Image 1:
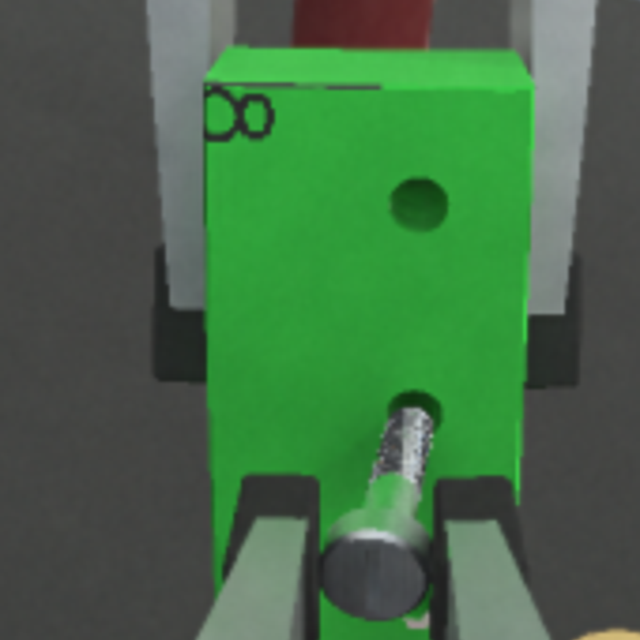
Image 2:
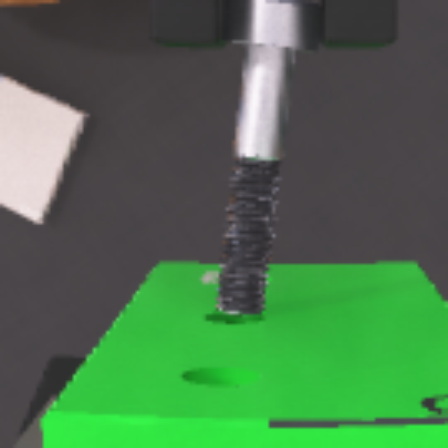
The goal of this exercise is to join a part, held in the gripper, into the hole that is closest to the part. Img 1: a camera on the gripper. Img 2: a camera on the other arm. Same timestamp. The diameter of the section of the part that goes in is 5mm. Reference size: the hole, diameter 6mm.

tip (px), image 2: [239, 311]
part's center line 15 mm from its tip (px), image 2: [257, 160]
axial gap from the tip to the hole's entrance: 0.04 cm
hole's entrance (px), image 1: [414, 415]
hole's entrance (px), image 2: [234, 317]
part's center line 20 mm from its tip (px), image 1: [387, 519]
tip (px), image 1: [409, 426]

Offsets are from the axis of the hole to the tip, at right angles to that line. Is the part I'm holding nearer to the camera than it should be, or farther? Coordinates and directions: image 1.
It's farther than it should be.

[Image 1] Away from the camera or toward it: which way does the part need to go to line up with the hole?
toward
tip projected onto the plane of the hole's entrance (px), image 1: [409, 425]

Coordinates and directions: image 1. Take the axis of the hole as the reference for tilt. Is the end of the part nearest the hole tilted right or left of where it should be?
right

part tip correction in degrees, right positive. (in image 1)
-7
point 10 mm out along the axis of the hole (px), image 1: [416, 458]
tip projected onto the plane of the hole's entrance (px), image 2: [239, 315]

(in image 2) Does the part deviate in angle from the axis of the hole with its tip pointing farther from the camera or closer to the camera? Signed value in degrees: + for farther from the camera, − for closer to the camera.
0
